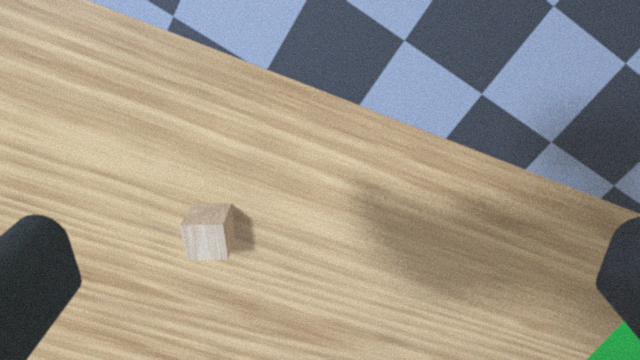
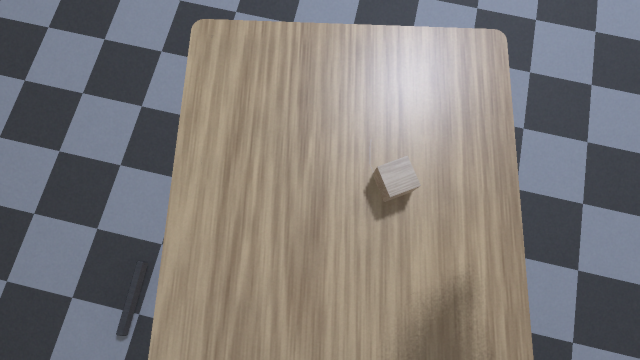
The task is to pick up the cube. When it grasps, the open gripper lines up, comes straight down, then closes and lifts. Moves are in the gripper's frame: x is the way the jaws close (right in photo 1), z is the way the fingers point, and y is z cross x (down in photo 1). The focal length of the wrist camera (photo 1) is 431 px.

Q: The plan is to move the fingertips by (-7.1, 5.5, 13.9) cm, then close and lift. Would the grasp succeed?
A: No

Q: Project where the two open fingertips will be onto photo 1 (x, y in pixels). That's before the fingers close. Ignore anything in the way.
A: (101, 181) and (297, 182)

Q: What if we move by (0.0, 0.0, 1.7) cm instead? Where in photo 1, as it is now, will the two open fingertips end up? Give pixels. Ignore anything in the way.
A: (112, 210) and (559, 211)

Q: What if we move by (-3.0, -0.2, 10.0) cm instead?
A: (125, 101) and (389, 101)

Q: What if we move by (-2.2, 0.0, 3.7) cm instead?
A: (66, 174) and (448, 175)

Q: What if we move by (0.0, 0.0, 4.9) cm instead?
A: (156, 157) and (508, 158)

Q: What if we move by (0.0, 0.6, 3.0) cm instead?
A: (139, 205) and (530, 205)

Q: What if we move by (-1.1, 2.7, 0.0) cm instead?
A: (60, 344) and (517, 346)
